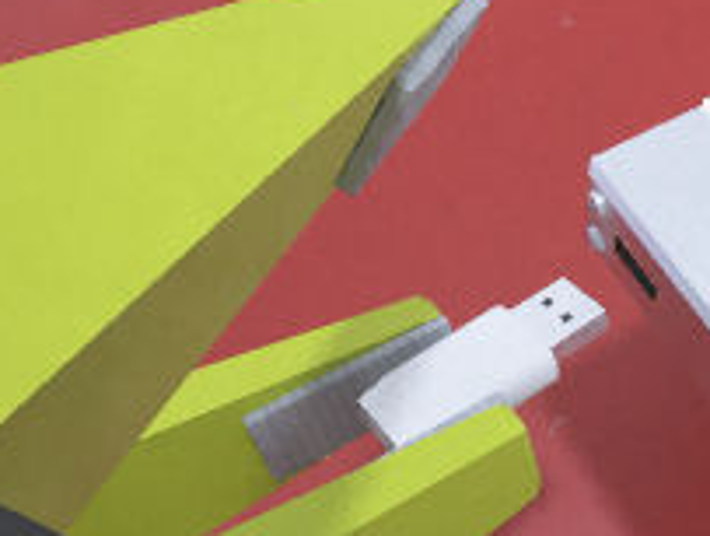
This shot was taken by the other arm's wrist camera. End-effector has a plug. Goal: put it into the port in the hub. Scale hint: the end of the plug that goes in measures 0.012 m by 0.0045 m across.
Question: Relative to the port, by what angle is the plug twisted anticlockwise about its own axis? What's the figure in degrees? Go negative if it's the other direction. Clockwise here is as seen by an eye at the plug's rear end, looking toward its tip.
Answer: 20
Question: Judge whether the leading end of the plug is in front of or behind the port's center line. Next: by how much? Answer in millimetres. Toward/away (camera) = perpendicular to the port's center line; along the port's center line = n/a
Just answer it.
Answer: Behind, 3 mm
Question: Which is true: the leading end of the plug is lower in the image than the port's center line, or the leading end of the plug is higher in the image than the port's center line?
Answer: Lower
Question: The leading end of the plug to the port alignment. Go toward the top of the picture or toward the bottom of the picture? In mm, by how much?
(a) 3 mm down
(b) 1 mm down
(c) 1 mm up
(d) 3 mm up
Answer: c
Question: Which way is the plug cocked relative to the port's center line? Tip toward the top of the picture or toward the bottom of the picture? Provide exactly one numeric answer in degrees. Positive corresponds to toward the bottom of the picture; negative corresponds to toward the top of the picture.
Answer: -5
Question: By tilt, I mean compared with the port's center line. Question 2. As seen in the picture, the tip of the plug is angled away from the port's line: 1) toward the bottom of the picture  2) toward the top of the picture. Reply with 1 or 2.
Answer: 2
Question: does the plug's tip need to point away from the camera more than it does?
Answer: no
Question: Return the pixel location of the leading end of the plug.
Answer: [586, 302]
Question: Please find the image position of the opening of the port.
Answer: [635, 268]
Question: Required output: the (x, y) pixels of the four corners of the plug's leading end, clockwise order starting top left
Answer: [563, 276], [606, 309], [610, 329], [567, 295]
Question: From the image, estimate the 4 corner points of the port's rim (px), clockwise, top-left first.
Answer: [615, 233], [657, 288], [655, 304], [614, 250]
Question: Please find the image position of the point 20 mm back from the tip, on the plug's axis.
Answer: [487, 367]
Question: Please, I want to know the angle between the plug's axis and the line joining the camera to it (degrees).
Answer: 69 deg
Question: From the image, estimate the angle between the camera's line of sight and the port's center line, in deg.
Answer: 70 deg
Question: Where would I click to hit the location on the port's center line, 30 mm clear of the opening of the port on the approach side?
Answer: [477, 353]
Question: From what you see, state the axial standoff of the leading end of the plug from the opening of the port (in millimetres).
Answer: 10 mm
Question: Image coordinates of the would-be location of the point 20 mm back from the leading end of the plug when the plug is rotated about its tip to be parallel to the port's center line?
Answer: [480, 359]
